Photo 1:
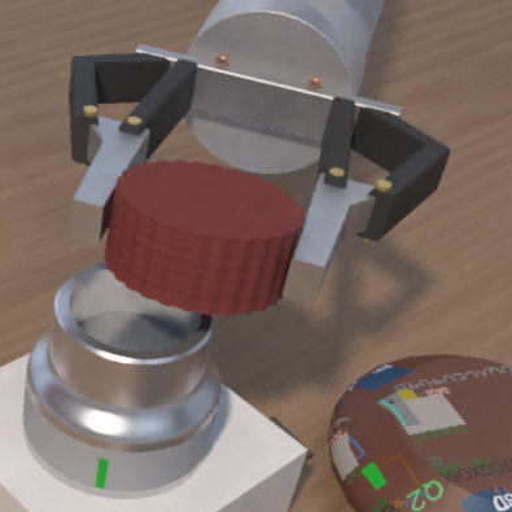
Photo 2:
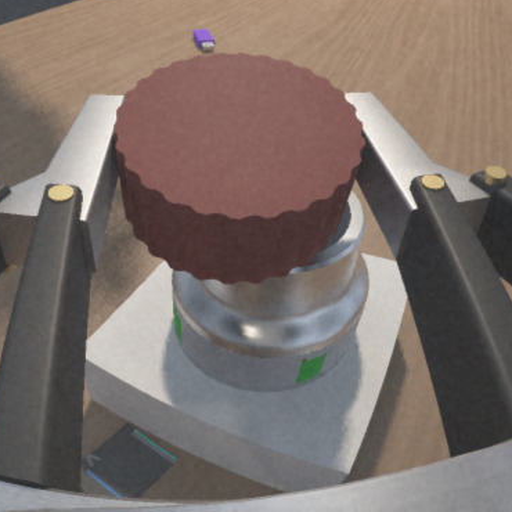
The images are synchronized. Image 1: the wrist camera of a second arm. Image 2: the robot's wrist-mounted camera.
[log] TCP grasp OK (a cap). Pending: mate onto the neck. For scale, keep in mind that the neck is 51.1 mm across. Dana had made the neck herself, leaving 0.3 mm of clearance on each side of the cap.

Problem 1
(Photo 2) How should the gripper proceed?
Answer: Tilt the cap's tail end 2.4° to the left and 10.5° away from the viewer, pivoting on its leading end. Shift the cap 13.4 mm to the right and 11.2 mm away from the viewer. Then push it straight on.

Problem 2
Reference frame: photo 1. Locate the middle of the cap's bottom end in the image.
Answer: (194, 269)

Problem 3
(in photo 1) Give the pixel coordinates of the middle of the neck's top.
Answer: (135, 307)

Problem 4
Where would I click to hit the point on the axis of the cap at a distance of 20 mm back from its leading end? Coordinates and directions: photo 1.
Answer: (207, 210)

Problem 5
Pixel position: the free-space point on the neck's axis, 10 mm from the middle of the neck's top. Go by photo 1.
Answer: (139, 282)

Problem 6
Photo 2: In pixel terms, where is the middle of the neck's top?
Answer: (280, 207)

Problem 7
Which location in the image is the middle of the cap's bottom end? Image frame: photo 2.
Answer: (233, 190)

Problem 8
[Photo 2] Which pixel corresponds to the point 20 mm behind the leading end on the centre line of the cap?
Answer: (239, 133)

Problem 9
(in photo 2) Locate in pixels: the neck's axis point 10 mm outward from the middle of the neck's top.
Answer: (284, 181)

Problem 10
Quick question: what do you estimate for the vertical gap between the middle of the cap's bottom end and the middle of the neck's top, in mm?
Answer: 14.2 mm

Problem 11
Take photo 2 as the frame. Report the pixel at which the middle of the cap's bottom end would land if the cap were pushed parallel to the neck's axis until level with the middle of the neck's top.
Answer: (231, 229)

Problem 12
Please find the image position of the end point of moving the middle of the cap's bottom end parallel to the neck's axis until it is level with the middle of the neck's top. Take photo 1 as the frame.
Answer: (187, 304)

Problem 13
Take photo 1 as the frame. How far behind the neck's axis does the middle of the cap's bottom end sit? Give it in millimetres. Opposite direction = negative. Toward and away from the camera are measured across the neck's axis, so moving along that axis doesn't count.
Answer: 6.2
